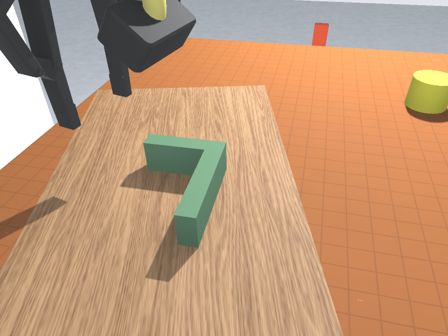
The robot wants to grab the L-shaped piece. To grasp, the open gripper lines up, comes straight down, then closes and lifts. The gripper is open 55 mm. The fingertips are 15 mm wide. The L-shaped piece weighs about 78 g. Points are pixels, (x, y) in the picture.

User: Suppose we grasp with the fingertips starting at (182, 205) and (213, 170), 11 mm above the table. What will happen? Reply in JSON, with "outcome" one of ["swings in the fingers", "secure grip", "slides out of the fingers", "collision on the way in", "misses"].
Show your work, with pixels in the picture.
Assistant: Way in: a finger hits the L-shaped piece at (188, 188).
Answer: {"outcome": "collision on the way in"}
